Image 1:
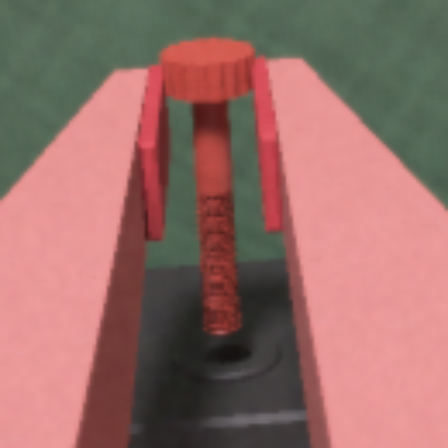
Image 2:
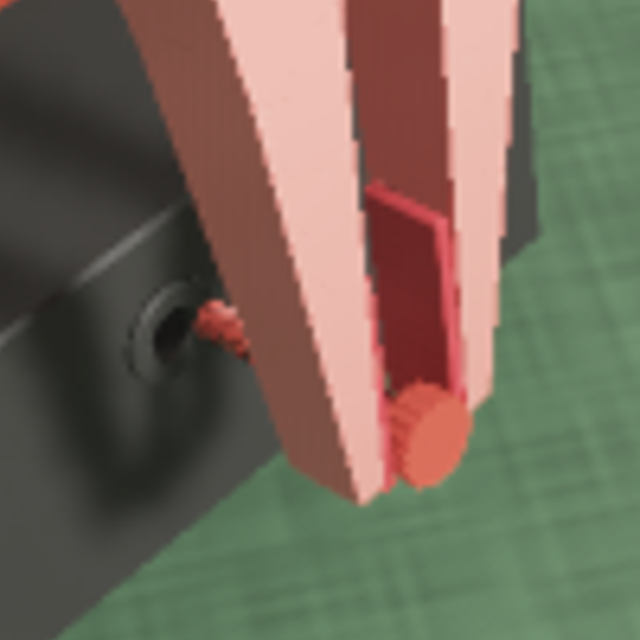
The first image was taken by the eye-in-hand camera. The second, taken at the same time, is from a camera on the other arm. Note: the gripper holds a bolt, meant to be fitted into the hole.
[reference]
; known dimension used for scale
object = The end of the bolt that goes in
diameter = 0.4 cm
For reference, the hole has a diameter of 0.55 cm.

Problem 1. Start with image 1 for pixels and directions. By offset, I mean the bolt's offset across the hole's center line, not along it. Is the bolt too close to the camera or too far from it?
Too close
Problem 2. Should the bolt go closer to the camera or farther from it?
Farther
